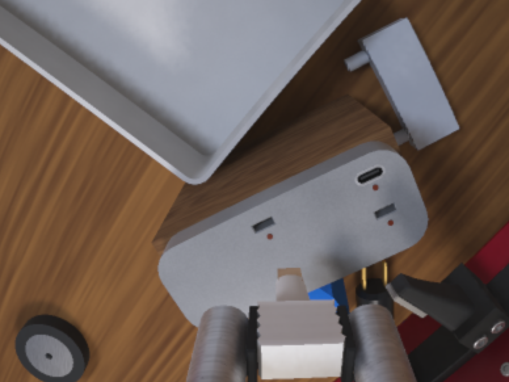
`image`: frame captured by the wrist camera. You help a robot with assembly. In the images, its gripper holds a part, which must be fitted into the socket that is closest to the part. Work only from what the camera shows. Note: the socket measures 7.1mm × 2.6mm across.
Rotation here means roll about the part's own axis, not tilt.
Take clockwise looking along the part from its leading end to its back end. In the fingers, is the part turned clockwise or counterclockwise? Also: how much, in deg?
0°

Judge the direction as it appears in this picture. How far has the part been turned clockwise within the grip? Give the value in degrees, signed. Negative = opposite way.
0
